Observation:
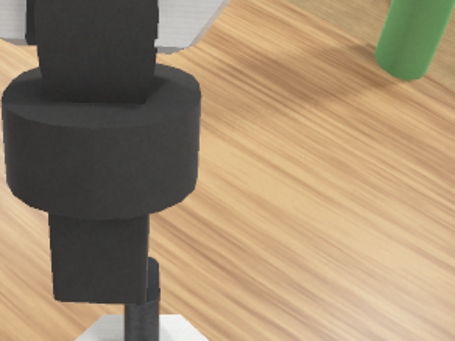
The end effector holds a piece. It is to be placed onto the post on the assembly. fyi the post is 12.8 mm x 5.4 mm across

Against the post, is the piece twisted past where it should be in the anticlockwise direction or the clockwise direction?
clockwise

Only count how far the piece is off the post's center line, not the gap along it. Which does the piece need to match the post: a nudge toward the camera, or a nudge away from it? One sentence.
It needs a nudge away from the camera.

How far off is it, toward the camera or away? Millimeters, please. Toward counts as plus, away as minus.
+1.6 mm

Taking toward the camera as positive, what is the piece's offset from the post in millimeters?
1.6 mm

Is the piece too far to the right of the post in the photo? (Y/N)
N

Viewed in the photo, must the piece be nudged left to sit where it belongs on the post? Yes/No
No

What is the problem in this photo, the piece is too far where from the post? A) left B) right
A
